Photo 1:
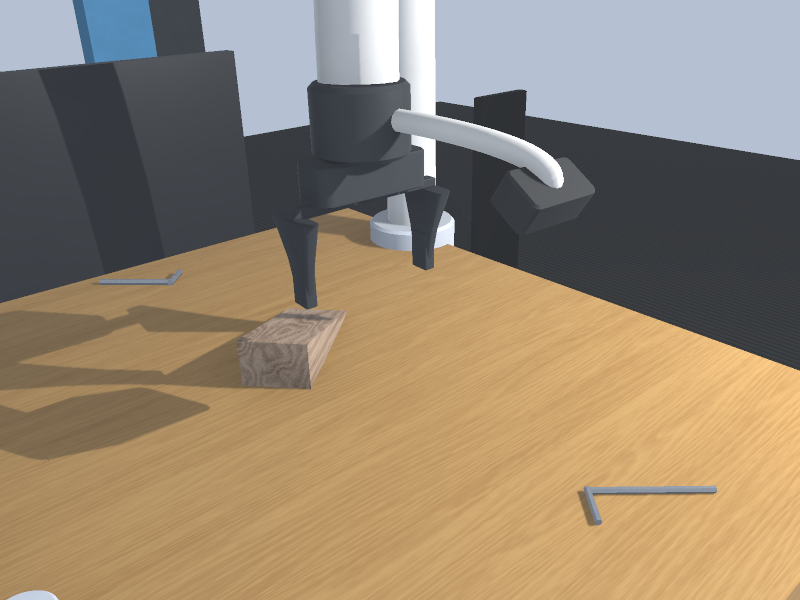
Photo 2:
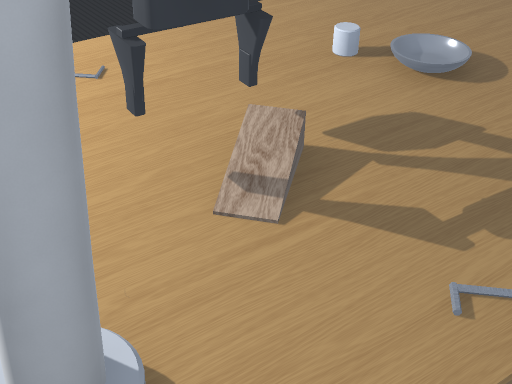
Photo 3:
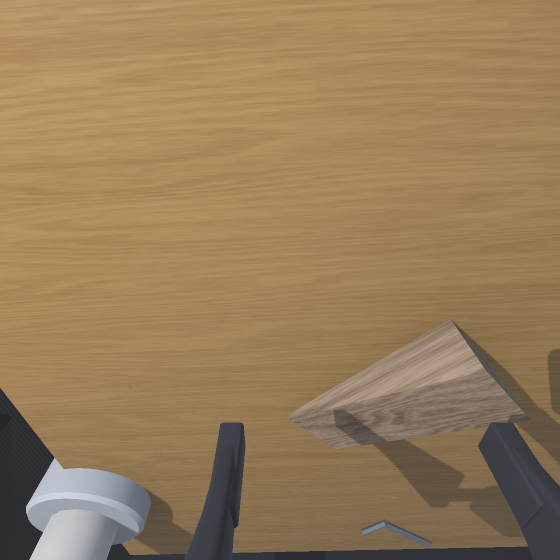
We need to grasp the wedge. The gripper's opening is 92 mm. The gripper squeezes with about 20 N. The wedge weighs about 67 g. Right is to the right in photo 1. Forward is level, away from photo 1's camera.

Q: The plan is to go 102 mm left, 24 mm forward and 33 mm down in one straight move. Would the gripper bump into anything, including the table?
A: No
